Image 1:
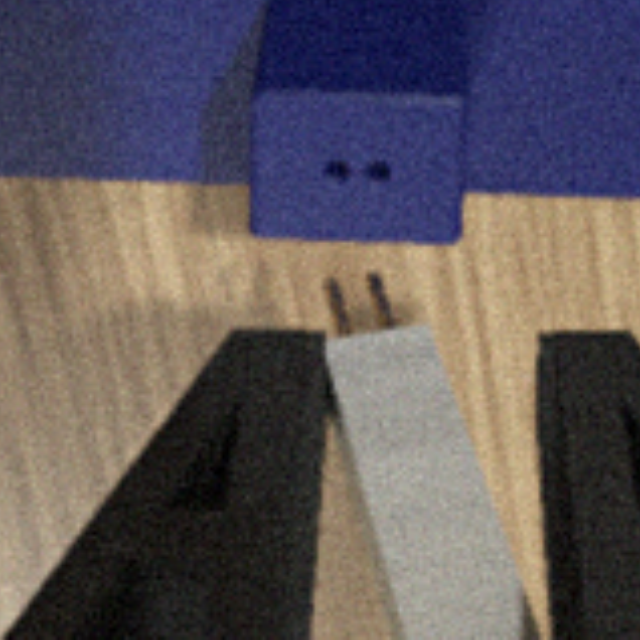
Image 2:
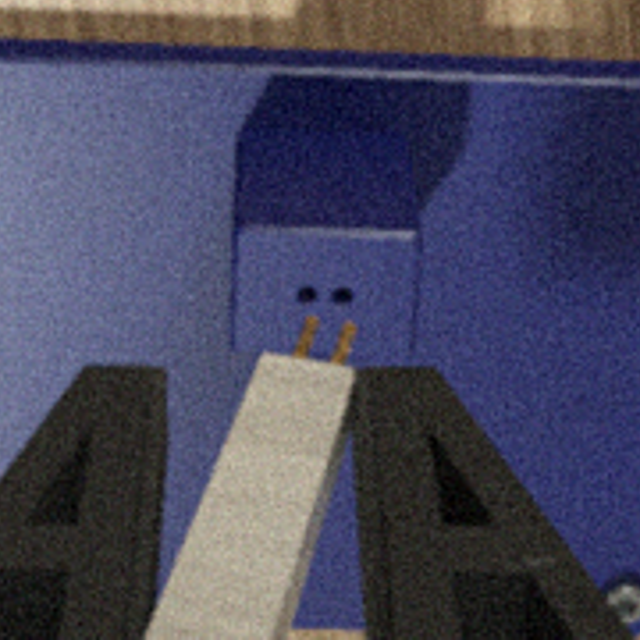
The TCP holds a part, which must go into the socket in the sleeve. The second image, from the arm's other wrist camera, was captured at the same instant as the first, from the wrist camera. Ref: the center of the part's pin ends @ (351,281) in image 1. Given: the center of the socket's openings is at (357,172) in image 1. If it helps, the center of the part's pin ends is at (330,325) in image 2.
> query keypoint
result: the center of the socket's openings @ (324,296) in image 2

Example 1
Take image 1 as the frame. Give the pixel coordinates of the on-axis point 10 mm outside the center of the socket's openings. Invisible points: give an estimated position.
(350,276)
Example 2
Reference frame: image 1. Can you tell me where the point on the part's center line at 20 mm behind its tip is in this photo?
(437,551)
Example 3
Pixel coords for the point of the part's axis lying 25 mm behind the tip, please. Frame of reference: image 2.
(229,605)
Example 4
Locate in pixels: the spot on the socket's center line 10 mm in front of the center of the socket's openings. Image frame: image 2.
(330,393)
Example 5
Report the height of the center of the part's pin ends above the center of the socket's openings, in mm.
6.8 mm
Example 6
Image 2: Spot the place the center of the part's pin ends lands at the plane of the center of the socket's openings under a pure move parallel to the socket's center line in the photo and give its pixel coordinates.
(327,262)
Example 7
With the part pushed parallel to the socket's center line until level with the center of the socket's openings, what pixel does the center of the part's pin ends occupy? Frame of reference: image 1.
(356,211)
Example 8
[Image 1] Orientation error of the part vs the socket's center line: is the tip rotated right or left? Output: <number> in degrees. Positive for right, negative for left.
-15
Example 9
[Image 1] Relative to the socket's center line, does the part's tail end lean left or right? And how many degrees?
Right, 15°
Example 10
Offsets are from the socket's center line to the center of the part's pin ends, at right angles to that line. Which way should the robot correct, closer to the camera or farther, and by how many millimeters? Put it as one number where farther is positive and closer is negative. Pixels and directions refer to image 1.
-2.9 mm
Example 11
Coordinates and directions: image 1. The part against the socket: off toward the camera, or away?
away
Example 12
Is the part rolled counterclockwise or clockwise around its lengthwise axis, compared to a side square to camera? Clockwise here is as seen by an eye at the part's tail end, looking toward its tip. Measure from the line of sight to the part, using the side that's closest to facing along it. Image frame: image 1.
Clockwise
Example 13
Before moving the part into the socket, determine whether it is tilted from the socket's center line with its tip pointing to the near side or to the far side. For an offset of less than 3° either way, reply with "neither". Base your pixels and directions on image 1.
neither
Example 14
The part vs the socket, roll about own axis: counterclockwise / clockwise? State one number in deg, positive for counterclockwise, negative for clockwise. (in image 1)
+2
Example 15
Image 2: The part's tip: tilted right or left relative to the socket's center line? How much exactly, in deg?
Right, 14°
